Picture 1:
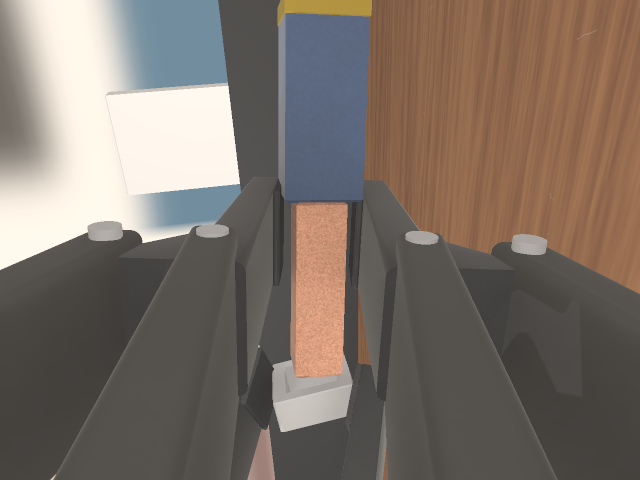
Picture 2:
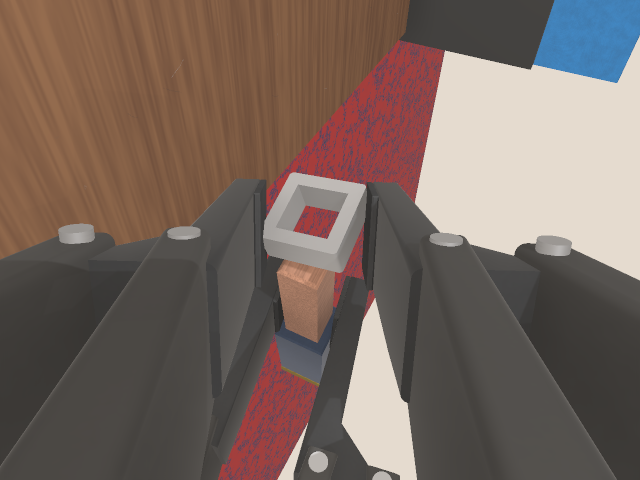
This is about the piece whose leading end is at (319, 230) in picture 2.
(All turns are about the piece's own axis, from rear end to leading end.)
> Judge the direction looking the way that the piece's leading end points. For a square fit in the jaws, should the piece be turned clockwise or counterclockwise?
Counterclockwise
